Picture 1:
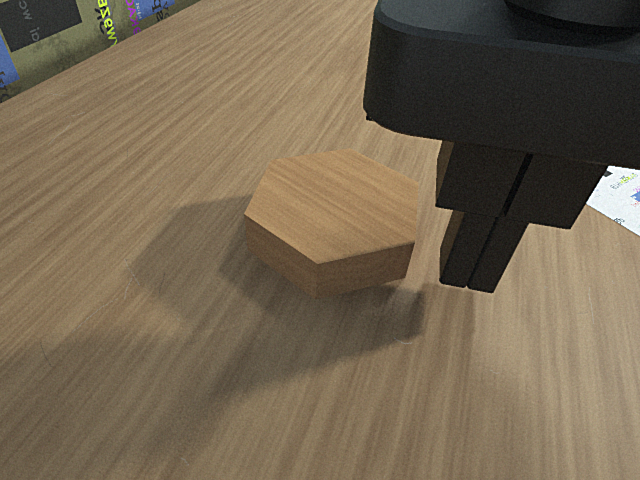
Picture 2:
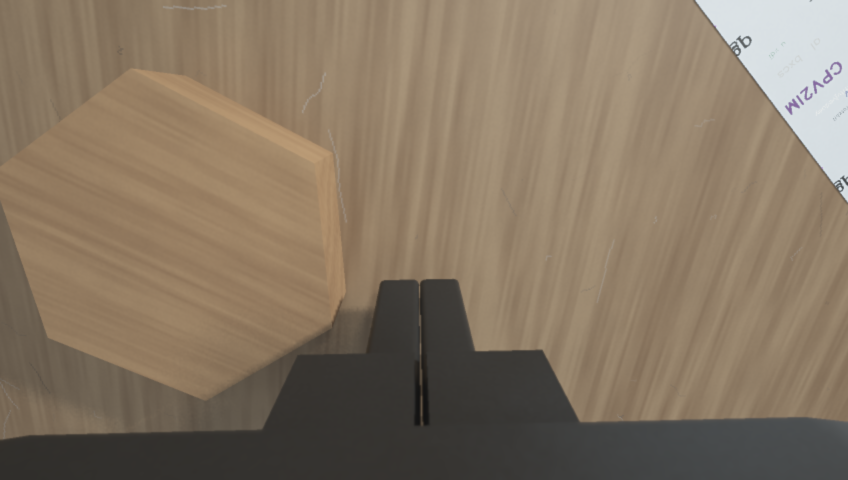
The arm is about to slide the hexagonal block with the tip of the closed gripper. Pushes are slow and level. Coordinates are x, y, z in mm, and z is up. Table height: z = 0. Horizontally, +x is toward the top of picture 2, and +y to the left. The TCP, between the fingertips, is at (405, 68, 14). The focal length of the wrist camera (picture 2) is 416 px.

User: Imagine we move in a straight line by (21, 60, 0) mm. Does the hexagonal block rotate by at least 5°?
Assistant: No

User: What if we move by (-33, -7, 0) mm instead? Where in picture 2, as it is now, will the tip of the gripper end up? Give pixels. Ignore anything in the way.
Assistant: (442, 409)

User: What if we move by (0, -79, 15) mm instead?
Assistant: (727, 339)
